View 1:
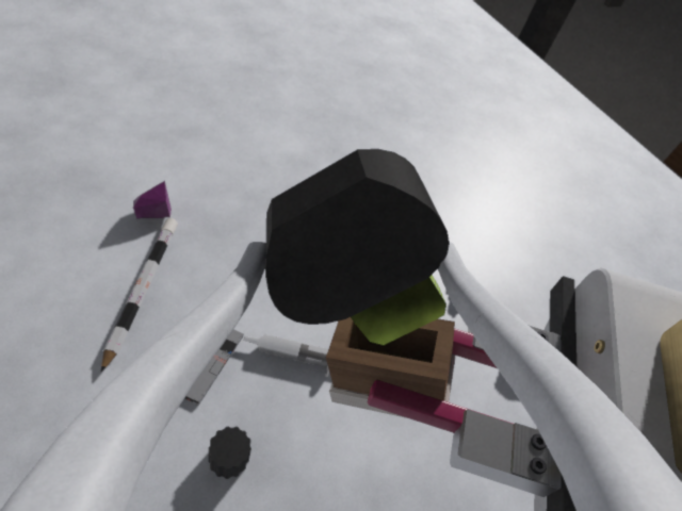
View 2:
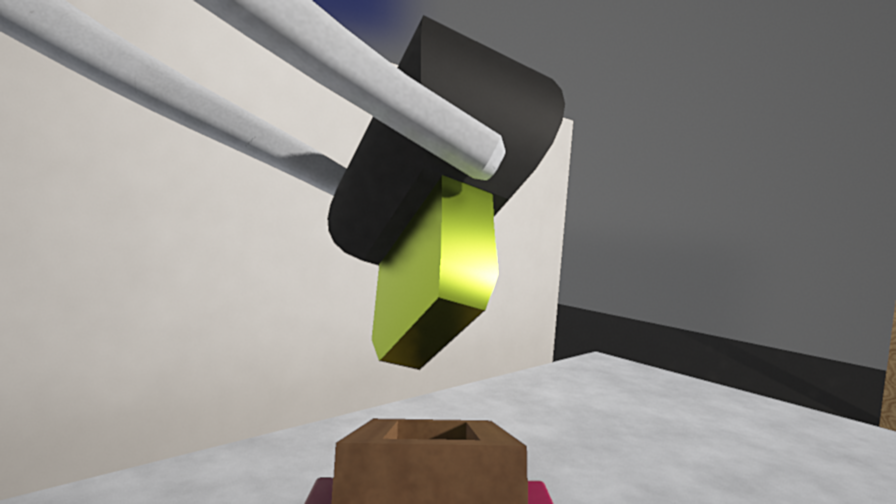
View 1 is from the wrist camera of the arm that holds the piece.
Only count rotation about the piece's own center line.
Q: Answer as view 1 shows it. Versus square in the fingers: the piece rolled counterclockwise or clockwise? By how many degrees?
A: Counterclockwise, 9°

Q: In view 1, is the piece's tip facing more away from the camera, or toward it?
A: Away

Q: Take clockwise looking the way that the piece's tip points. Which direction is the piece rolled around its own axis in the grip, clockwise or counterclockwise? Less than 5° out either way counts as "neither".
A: Counterclockwise
